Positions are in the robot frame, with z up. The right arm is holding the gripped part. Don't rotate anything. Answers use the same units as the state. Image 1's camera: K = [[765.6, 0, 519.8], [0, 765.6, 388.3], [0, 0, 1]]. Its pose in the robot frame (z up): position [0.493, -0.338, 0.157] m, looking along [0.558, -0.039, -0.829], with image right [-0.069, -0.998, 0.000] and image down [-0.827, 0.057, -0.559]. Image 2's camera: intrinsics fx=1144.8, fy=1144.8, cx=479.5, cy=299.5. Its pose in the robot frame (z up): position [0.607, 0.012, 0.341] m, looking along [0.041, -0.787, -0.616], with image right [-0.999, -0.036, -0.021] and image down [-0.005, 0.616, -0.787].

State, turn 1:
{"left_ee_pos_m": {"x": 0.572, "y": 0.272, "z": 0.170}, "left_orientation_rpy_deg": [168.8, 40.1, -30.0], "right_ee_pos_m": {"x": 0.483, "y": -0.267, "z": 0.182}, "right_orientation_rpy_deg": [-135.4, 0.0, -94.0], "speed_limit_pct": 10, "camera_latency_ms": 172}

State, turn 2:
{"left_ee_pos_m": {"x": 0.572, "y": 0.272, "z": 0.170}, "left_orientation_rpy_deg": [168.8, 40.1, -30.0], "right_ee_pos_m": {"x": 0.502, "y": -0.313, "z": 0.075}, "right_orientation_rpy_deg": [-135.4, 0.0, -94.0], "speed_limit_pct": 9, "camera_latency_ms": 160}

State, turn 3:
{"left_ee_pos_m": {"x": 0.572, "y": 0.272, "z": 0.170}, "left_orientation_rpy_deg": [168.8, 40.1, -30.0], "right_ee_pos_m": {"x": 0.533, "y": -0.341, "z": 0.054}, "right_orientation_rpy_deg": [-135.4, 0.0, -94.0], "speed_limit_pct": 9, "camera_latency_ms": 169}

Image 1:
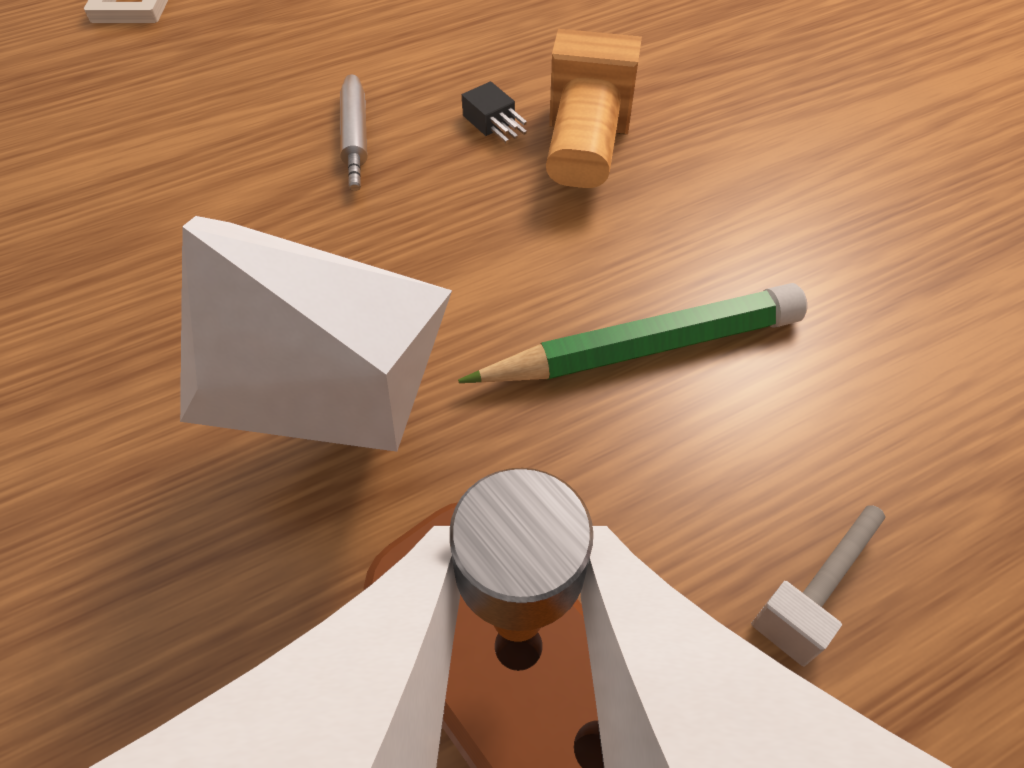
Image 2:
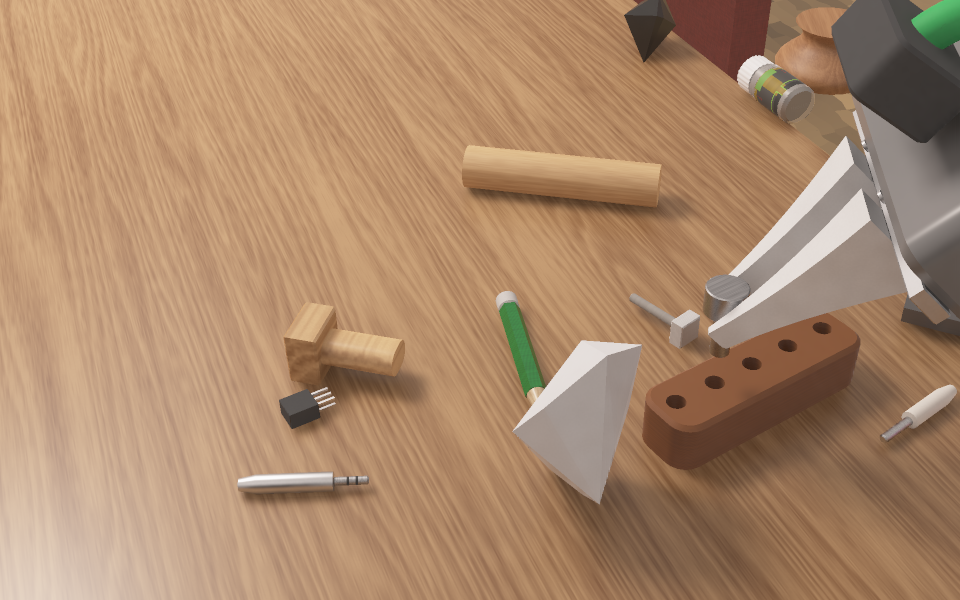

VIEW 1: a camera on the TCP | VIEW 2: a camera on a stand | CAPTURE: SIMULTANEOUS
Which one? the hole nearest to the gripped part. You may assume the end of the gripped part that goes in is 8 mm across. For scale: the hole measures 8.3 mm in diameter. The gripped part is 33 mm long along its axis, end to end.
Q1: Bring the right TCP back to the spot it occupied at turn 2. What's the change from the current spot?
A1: {"x": -0.031, "y": 0.028, "z": 0.021}
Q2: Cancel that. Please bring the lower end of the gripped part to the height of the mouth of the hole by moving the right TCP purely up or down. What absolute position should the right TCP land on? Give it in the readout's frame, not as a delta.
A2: {"x": 0.533, "y": -0.341, "z": 0.038}
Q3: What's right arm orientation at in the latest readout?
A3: [-135.4, 0.0, -94.0]
